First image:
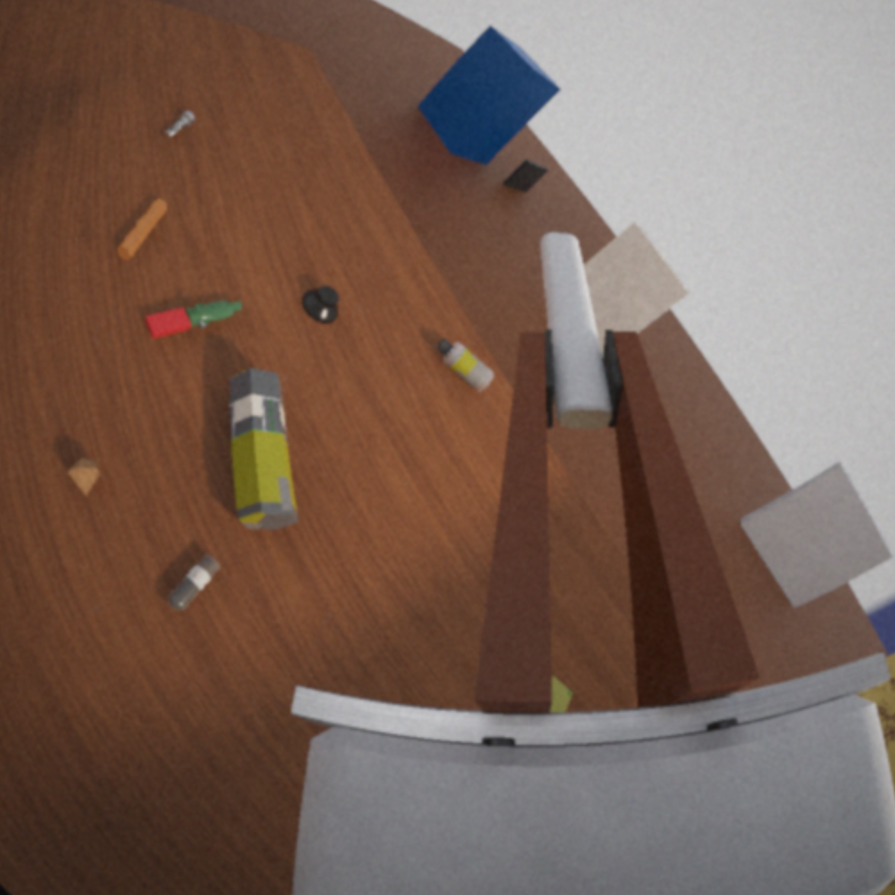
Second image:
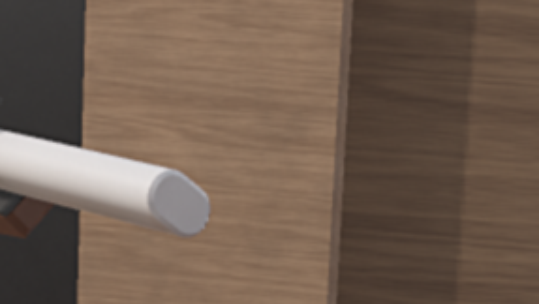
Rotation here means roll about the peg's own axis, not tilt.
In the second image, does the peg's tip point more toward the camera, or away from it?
toward
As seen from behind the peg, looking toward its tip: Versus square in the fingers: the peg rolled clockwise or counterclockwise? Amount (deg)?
clockwise, 7.8°
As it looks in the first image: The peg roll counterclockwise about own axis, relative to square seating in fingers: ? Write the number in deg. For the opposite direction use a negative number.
-7.8
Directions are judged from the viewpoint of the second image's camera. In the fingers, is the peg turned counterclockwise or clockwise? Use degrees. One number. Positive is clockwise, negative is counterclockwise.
-7.8
